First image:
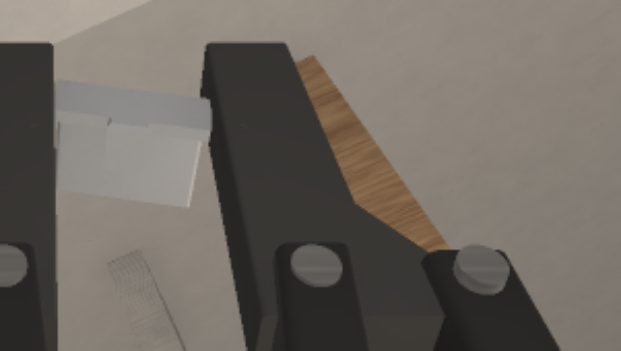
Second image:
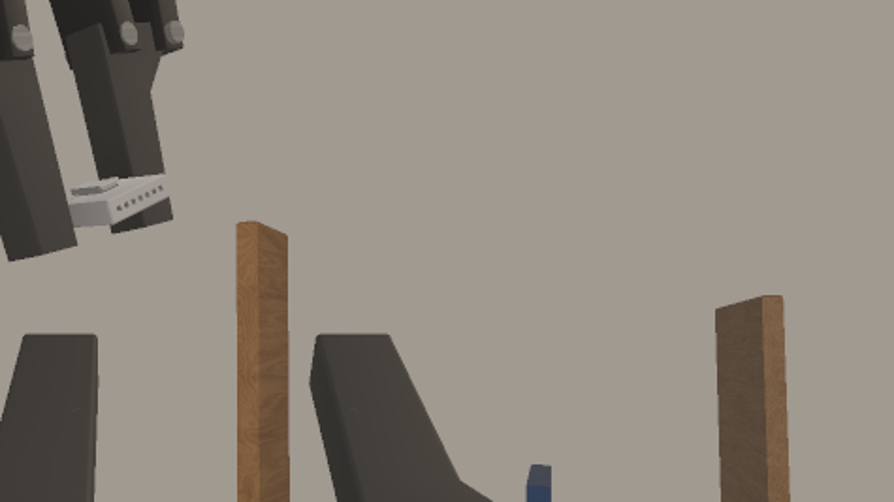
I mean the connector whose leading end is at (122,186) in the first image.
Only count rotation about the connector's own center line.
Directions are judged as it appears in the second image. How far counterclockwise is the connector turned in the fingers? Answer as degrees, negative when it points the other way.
8.9
